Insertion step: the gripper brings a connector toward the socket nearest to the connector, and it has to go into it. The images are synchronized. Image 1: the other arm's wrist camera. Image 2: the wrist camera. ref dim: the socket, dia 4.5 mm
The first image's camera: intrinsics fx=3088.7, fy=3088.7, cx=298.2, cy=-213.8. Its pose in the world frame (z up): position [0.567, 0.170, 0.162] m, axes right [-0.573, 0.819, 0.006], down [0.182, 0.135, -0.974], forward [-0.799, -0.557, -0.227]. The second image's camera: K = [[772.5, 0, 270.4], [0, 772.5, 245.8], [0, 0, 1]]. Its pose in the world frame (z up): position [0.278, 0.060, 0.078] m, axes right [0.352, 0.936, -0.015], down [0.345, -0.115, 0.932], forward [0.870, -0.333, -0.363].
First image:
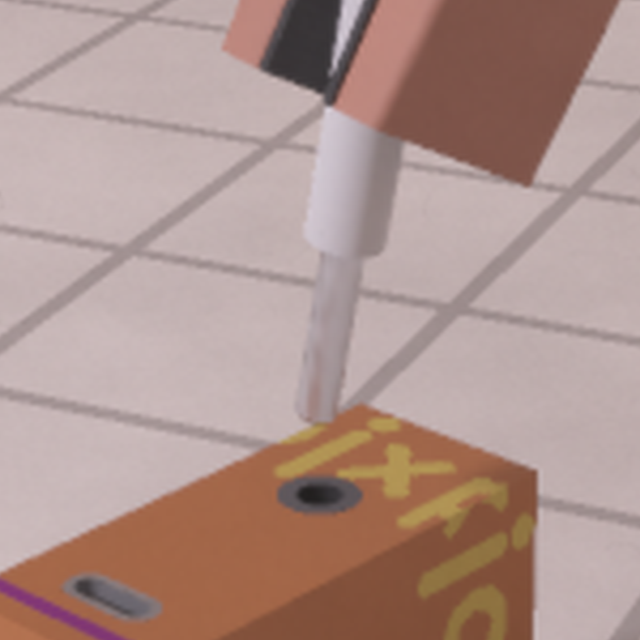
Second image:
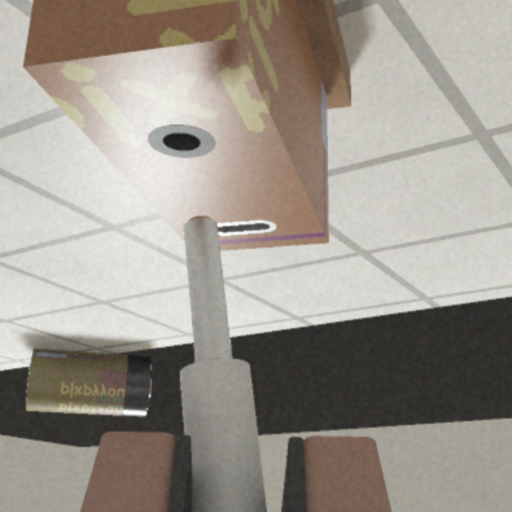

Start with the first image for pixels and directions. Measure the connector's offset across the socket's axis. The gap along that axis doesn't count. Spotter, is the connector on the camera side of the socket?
Yes

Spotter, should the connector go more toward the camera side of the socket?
No

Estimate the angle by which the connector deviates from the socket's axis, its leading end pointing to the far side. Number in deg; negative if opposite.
4

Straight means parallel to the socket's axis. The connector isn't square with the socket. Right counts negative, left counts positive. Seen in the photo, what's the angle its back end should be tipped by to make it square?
8°

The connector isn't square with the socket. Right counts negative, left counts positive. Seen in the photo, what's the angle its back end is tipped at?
-8°

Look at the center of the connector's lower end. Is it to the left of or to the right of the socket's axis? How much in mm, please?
0.5 mm left

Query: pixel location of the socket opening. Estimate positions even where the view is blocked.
(319, 494)

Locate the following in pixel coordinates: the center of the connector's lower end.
(315, 417)

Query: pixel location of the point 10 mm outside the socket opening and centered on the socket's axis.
(320, 394)

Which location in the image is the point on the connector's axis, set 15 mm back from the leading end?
(340, 269)

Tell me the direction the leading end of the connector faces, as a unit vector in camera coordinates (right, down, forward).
[-0.15, 0.94, 0.30]

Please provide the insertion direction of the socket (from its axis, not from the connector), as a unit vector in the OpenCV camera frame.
[-0.01, 0.97, 0.23]

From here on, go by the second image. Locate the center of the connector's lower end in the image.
(200, 221)

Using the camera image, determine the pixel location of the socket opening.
(181, 141)

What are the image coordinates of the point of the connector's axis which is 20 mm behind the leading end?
(216, 388)

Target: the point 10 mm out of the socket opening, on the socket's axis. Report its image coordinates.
(176, 219)

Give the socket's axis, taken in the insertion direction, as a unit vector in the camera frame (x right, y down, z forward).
[0.01, -0.93, 0.36]

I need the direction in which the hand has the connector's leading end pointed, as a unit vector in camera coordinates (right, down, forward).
[-0.13, -0.89, 0.43]

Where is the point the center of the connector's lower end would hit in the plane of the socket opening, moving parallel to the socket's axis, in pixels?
(203, 151)

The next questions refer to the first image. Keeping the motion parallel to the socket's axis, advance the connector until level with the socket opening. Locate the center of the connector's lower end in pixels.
(314, 511)

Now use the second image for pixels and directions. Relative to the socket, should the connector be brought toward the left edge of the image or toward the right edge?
It should be brought toward the left edge.

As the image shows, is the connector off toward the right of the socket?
Yes

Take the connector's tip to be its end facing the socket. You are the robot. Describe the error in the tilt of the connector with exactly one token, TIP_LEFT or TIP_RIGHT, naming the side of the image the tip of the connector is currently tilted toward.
TIP_LEFT
